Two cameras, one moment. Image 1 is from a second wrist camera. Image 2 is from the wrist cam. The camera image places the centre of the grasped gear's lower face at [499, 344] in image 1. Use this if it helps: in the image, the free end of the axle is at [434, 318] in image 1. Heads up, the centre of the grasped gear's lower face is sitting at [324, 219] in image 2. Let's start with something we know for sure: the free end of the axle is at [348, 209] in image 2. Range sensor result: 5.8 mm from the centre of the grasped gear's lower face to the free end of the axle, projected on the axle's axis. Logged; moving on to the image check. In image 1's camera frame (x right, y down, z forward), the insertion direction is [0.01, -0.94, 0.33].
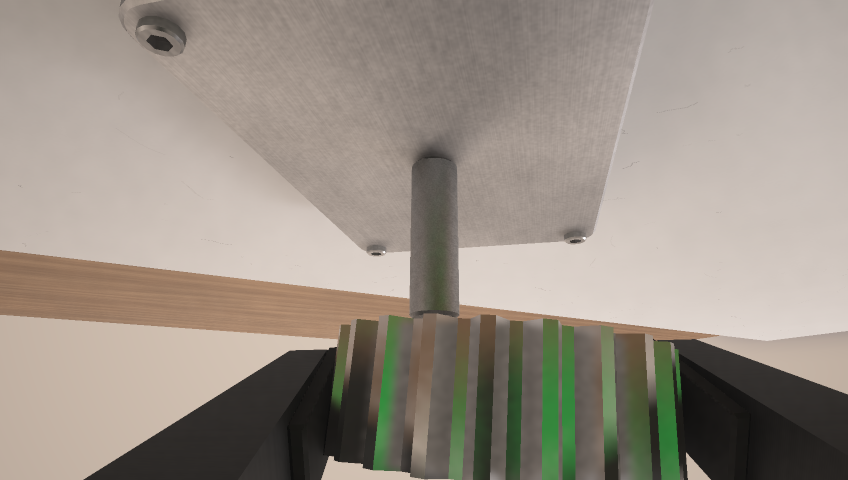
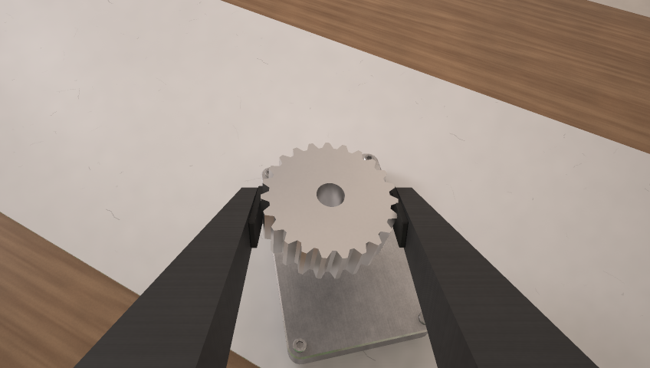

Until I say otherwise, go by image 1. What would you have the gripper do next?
Tilt the grasped gear's back end 4° to the right, pivoting on its leading end. Move the grasped gear 11.2 mm to the left and 7.6 mm away from the viewer. Then guide it straight on.
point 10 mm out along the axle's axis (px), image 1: [434, 374]
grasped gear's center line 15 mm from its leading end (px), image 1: [496, 442]
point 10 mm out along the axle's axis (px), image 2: [350, 197]
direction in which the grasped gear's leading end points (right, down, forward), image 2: [-0.12, 0.58, 0.81]
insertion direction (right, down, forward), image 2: [-0.05, 0.57, 0.82]
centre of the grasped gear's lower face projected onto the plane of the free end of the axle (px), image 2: [324, 225]
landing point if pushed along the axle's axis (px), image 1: [498, 309]
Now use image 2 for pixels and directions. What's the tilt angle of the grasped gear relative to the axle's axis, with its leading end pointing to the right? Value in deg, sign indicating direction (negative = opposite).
-4
